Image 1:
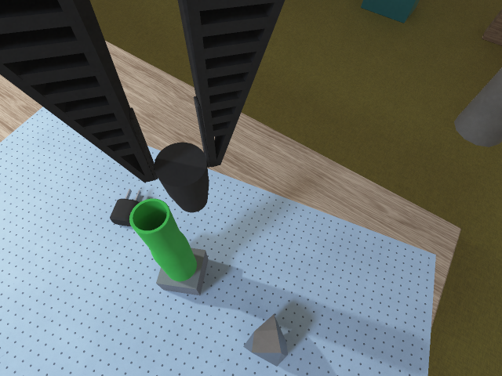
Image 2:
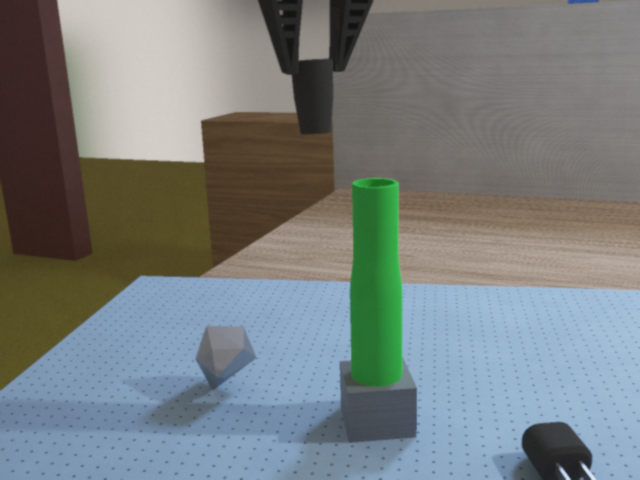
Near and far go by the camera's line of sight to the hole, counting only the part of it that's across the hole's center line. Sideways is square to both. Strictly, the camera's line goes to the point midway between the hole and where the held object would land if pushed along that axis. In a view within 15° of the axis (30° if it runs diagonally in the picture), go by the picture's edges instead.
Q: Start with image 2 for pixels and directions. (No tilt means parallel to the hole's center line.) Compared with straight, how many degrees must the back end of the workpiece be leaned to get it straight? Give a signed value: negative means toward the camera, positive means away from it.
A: -5°
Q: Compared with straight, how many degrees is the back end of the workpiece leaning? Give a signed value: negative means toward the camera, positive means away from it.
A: +5°
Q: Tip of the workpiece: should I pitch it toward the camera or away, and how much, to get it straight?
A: Away, 5°
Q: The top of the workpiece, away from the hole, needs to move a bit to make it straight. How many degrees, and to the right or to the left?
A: 2° to the right
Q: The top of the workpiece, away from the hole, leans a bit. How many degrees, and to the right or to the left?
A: 2° to the left
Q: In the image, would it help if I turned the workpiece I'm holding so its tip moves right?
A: No
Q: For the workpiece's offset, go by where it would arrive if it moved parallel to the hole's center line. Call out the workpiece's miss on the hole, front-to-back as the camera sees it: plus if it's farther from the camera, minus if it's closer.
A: -5.4 mm
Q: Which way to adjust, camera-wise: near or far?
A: Far.
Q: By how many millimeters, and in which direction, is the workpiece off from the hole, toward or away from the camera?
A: 5.4 mm toward the camera
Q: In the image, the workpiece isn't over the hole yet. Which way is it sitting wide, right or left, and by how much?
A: Left, 32.4 mm
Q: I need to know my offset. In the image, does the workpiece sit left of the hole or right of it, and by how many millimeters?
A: Left of it, 32.4 mm
